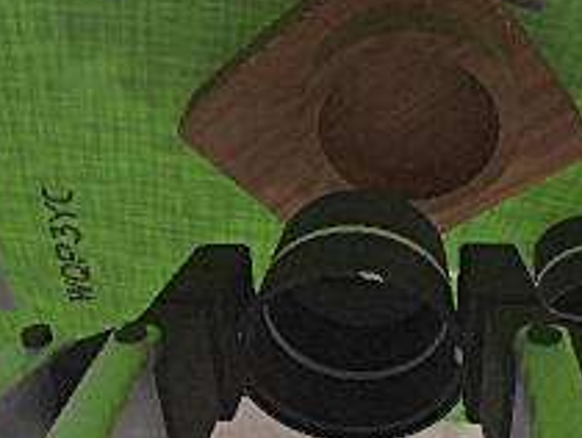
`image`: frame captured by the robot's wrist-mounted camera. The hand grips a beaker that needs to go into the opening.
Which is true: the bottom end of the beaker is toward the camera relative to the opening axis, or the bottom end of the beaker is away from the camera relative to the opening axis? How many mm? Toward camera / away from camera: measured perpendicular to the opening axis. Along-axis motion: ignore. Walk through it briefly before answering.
Leading end at (361, 263), opening at (409, 132)
Gap along the axis ≈ 28.0 mm
Pushed straight in, it lands at (366, 177)
Its miss has a component of 45.9 px away from the camera
Scale that way ≈ 3.48 px/mm
Offset = 45.9 / 3.48 = 13.2 mm
Answer: Away, 13.2 mm
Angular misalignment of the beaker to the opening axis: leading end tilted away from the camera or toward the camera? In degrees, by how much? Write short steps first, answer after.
If it were straight, the beaker would be seen about 46° from end-on
It's seen about 36° from end-on
Its tail end leans 46 - 36 = 10° toward the camera, so its leading end points away from the camera
Answer: Away, 10°
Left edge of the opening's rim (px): (318, 131)
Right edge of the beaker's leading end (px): (445, 266)
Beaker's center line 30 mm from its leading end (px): (350, 367)
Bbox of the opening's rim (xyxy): [318, 52, 499, 201]
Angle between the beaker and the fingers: 15°
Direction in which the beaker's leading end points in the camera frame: [0.01, -0.64, 0.77]
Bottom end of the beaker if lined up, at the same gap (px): (410, 216)
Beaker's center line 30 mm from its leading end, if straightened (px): (354, 387)
